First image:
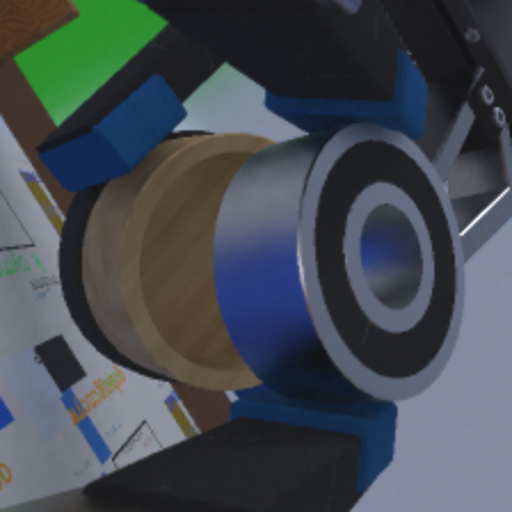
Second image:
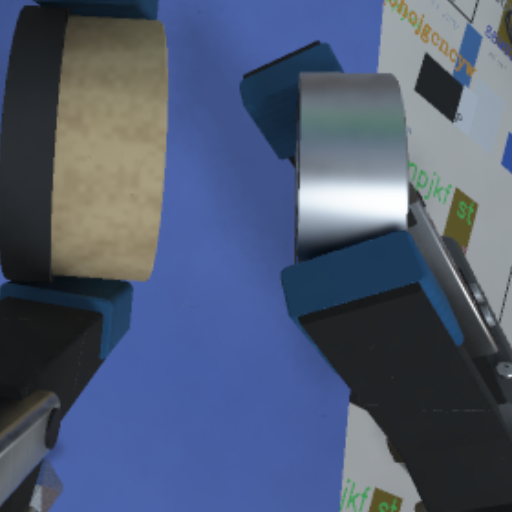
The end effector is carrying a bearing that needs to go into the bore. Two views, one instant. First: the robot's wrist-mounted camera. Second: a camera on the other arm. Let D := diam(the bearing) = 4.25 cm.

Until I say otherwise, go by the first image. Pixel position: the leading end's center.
[310, 268]
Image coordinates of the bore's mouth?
[241, 260]
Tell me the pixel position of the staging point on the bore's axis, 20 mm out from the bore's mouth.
[301, 268]
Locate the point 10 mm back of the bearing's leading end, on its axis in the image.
[357, 261]
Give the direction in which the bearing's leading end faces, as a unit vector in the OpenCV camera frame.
[-0.77, 0.18, 0.61]
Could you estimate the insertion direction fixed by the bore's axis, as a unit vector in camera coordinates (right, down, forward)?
[-0.63, 0.02, 0.78]
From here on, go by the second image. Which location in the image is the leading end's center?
[297, 178]
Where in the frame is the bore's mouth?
[152, 148]
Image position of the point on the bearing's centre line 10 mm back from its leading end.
[351, 181]
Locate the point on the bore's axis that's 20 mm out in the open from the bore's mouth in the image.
[254, 155]
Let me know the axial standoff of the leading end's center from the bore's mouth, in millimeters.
29.5
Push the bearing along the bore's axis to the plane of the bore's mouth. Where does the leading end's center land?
[149, 168]
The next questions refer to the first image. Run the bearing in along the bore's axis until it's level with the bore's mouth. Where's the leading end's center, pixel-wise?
[218, 257]
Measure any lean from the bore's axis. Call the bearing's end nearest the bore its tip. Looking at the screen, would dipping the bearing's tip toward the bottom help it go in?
No
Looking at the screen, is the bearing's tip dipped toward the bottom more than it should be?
Yes
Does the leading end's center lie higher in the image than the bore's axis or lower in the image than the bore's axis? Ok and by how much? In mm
0.1 mm higher
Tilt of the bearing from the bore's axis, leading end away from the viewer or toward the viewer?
toward
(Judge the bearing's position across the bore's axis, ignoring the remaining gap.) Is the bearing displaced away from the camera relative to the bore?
No
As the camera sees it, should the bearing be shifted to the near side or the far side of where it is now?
the far side
